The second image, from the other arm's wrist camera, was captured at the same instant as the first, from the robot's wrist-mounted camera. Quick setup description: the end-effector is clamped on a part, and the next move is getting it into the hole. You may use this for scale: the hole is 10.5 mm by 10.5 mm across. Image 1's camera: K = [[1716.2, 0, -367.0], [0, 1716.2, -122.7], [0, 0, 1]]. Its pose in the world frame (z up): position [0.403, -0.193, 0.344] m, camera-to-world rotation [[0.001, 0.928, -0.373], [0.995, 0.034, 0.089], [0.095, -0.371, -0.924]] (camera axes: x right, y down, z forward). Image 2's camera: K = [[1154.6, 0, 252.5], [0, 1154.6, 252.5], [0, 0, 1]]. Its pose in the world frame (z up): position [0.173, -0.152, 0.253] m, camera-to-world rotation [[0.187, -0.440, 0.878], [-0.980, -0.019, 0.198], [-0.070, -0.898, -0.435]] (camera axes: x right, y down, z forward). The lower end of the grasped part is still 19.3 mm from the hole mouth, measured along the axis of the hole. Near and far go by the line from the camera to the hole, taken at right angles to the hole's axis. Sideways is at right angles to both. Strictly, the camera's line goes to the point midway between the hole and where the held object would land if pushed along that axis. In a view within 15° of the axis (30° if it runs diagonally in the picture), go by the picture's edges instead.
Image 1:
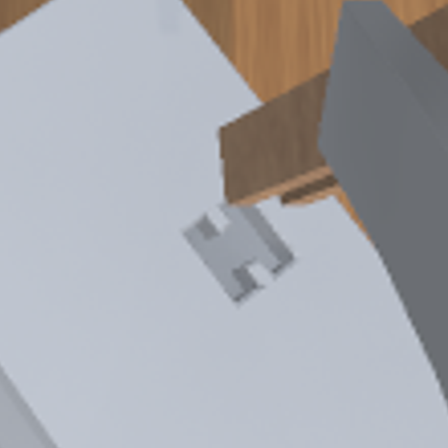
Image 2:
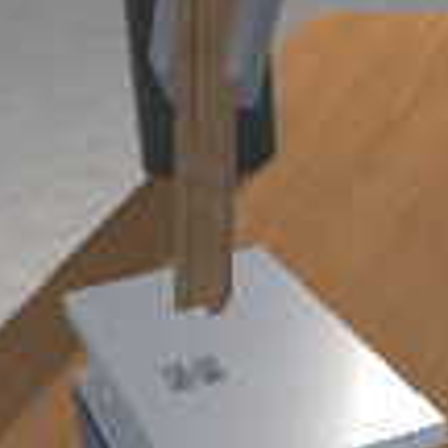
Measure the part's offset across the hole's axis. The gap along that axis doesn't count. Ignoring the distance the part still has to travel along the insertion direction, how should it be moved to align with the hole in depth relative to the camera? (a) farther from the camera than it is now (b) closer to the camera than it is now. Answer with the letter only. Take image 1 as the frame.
a
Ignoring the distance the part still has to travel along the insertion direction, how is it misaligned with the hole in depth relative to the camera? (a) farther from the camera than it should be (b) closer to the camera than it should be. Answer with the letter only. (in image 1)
b
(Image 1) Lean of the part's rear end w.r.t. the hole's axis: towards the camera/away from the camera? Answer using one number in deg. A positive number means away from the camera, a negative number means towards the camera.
-6.4
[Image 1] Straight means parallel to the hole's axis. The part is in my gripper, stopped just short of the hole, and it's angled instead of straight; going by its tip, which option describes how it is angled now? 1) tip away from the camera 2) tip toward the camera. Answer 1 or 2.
1
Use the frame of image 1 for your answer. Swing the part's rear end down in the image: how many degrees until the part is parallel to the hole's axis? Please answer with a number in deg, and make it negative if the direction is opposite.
-1.2
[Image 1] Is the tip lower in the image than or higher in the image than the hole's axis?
higher
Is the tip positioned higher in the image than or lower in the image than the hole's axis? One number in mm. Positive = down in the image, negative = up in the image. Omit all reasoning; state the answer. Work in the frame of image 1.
-7
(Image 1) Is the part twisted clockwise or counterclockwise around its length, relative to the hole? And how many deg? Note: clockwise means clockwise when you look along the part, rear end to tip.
33.4 deg clockwise
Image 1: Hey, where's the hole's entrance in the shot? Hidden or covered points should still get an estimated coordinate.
[241, 244]
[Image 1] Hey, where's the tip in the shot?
[260, 167]
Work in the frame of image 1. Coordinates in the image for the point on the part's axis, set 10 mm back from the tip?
[291, 153]
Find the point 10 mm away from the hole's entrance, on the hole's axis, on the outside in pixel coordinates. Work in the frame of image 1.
[276, 230]
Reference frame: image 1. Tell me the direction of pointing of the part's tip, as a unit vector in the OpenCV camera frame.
[0.00, 0.31, 0.95]
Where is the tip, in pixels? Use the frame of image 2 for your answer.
[203, 303]
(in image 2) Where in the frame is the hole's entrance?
[192, 372]
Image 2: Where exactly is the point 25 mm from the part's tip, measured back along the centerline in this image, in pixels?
[205, 179]
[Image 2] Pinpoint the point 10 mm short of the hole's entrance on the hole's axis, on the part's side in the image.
[187, 329]
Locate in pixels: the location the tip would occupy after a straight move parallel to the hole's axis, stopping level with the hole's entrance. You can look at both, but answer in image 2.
[211, 388]
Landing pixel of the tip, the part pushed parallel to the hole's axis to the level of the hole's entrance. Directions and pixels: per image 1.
[196, 199]
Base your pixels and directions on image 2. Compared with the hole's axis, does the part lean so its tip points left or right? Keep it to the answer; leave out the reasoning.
left
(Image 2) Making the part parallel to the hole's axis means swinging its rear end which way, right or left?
left
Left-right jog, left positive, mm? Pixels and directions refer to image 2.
3 mm
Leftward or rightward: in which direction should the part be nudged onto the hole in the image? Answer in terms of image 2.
Leftward
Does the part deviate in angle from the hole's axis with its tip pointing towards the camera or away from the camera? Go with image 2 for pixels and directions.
towards
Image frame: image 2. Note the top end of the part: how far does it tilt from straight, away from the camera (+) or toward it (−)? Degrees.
1.9°
